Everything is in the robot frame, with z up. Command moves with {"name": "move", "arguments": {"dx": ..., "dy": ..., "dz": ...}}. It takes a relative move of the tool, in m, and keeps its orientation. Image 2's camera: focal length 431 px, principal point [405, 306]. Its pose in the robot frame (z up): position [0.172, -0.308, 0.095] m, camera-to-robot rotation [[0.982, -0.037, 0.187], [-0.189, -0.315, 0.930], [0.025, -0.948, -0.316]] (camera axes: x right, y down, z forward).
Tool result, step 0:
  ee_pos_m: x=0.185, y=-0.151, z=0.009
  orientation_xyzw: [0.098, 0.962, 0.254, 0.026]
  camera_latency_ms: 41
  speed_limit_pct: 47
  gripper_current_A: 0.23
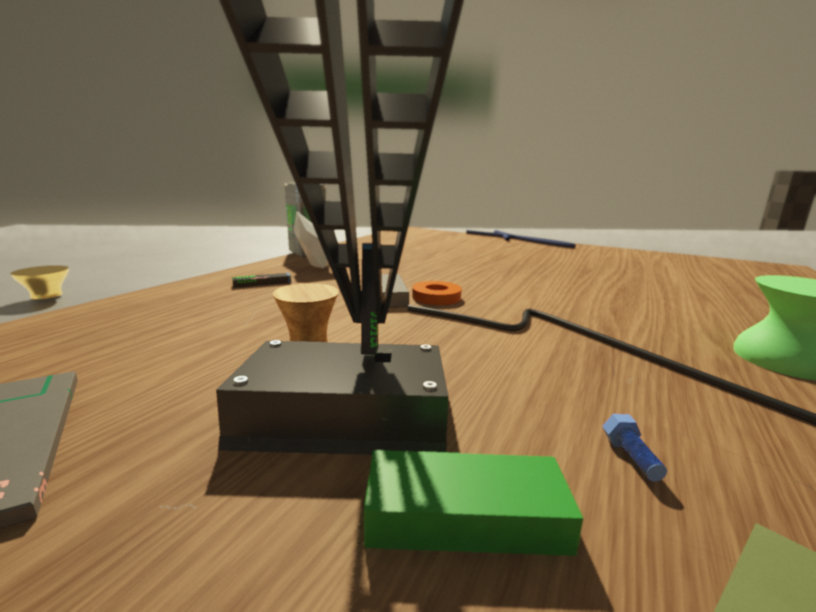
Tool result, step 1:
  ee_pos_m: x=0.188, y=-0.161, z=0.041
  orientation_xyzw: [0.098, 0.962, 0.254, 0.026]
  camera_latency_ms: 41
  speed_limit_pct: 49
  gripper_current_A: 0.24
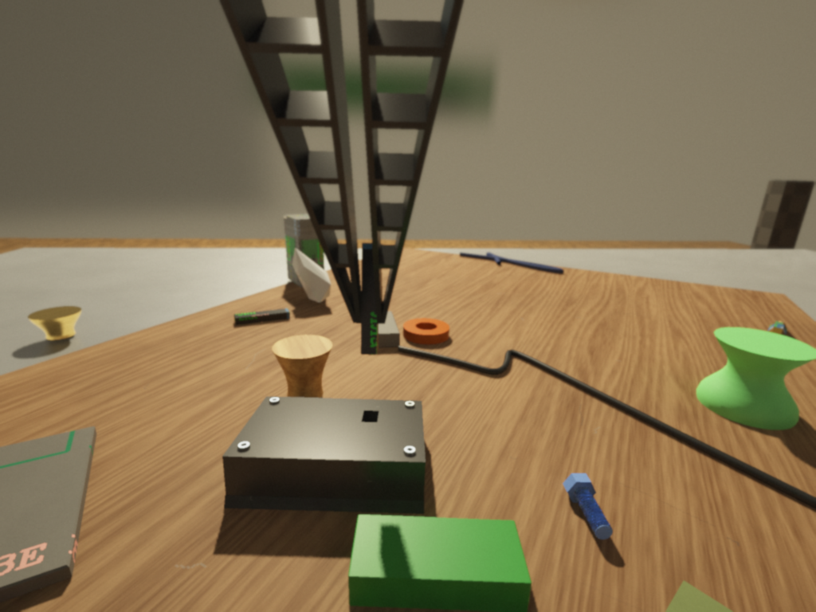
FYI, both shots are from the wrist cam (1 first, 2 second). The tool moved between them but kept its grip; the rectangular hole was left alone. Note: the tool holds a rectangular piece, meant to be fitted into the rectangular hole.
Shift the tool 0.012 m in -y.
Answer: {"name": "move", "arguments": {"dx": 0.000, "dy": -0.012, "dz": 0.000}}
